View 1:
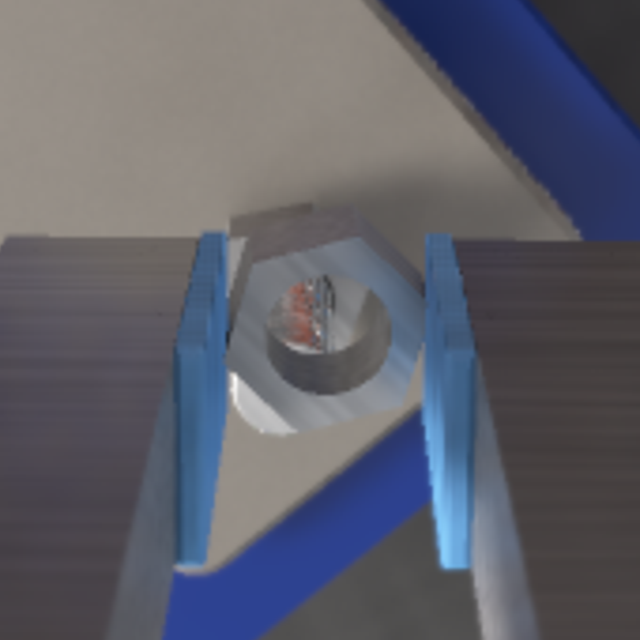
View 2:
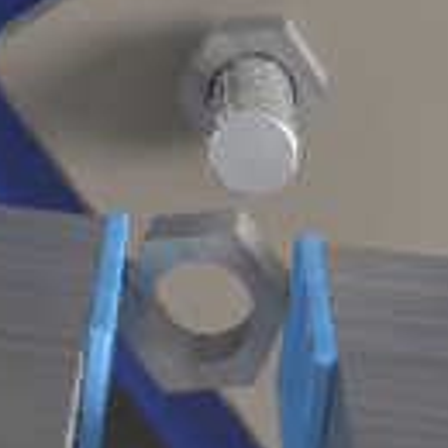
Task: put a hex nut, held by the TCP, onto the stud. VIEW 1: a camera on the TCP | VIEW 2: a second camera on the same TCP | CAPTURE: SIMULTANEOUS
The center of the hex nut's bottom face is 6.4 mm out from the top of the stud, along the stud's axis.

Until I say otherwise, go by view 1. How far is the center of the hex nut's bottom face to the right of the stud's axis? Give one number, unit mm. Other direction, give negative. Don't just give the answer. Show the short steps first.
Leading end at (320, 297), stud at (282, 389)
Gap along the axis ≈ 6.4 mm
Pushed straight on, it lands at (319, 267)
Its miss has a component of 37.8 px right
Scale that way ≈ 13.27 px/mm
Offset = 37.8 / 13.27 = 2.8 mm
Answer: +2.8
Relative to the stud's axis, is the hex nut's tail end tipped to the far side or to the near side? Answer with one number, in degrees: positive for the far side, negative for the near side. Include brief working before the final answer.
If it were straight, the hex nut would be seen about 20° from end-on
It's seen about 23° from end-on
Its tail end leans 23 - 20 = 3° to the far side, so its leading end points to the near side
Answer: +3
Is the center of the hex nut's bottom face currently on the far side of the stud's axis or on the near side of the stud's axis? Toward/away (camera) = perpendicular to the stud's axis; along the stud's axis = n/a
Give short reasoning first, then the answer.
View 1: leading end at (320, 297), stud at (282, 389)
View 2: leading end at (206, 284), stud at (252, 155)
Let g be the gap along the axis, d the offset away from view 1's camera, and s the offset to the right in view 1
s ≈ 2.8 mm
In view 1 it looks -6.4 mm out along the axis: 0.39 g + 0.92 d - 0.02 s = -6.4
In view 2 it looks 10.7 mm out along the axis: 0.31 g - 0.94 d - 0.11 s = 10.7
Solving: g = 6.4 mm, d = -9.6 mm
Answer: near side
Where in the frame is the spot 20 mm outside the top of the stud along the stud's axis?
(281, 511)
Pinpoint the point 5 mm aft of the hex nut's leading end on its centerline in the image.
(326, 325)
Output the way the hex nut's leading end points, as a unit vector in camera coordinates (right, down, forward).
[-0.09, -0.22, 0.97]
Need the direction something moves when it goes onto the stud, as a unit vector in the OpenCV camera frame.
[-0.02, -0.18, 0.98]
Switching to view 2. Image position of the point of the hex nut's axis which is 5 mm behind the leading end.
(201, 305)
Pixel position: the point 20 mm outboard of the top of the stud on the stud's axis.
(253, 239)
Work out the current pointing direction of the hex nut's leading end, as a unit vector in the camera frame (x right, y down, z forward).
[0.09, -0.16, 0.98]
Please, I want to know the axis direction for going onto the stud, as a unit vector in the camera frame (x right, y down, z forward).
[0.03, -0.21, 0.98]
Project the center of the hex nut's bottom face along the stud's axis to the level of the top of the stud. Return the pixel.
(208, 256)
